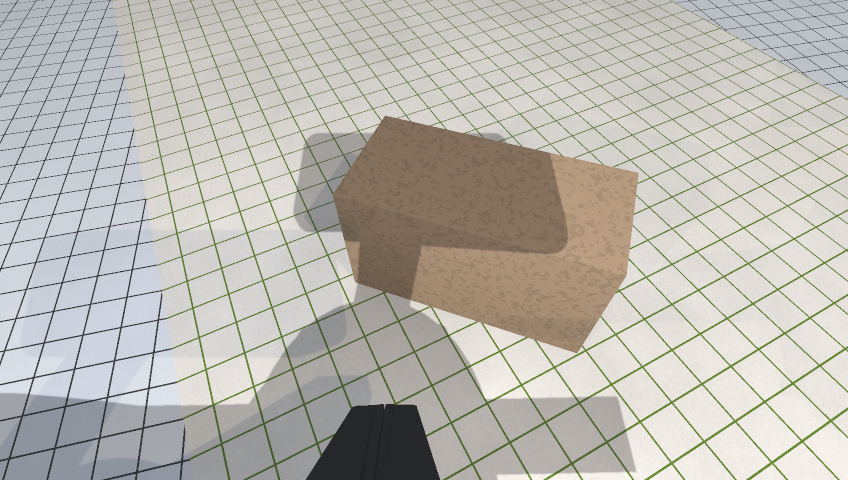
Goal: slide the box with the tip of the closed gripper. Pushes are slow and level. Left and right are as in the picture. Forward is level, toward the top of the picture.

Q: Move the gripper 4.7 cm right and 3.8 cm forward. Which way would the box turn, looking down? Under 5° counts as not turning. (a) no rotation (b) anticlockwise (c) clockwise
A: b

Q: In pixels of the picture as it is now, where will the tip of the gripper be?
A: [571, 262]
